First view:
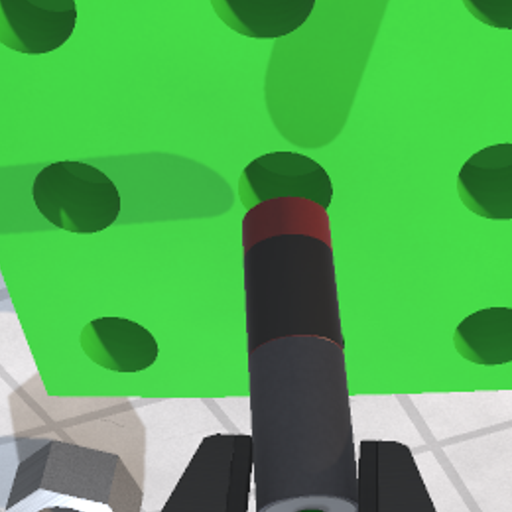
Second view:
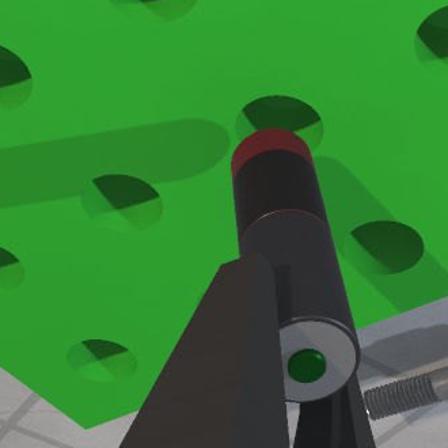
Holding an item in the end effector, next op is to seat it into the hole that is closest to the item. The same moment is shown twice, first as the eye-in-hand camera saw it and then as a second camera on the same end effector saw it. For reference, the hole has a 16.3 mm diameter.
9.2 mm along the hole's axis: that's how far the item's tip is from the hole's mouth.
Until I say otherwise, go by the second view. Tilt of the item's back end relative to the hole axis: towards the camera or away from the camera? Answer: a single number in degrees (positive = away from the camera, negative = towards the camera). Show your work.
If it were straight, the item would be seen about 44° from end-on
It's seen about 31° from end-on
Its back end leans 44 - 31 = 13° towards the camera, so its leading end points away from the camera
=> -13
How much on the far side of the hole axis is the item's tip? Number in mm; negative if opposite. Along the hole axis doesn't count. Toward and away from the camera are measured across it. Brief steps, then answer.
The second view: leading end at (271, 163), hole at (279, 129)
The first view: leading end at (285, 222), hole at (285, 190)
Let g be the gap along the axis, d the offset away from the second view's camera, and s the offset to the right in the second view
s ≈ -0.8 mm
In the second view it looks 6.0 mm out along the axis: 0.67 g + 0.75 d = 6.0
In the first view it looks 5.1 mm out along the axis: 0.6 g - 0.37 d + 0.7 s = 5.1
Solving: g = 9.3 mm, d = -0.3 mm
=> -0.3
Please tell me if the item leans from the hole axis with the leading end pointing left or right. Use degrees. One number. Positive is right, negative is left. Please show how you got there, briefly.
Leading end at (271, 163)
50 mm back along its center line: (306, 362)
If it were straight, that would be at (247, 422)
The difference has a component of 52.3 px right
At about 7.65 px/mm, that's 52.3 / 7.65 = 6.8 mm
Its back end leans asin(6.8 / 50) = 8° that way, so its leading end points left
=> -8
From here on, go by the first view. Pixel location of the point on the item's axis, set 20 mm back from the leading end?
(293, 327)
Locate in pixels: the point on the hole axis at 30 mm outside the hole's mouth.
(271, 313)
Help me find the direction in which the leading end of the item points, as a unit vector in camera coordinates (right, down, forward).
[-0.08, -0.78, 0.62]
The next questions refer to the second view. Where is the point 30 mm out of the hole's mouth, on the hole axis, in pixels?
(268, 256)
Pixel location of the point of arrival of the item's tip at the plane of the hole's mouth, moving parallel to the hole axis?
(274, 128)
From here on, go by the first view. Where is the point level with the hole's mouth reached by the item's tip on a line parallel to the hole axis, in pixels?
(288, 188)
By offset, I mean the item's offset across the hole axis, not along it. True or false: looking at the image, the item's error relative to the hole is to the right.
True
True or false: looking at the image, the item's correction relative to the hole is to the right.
False
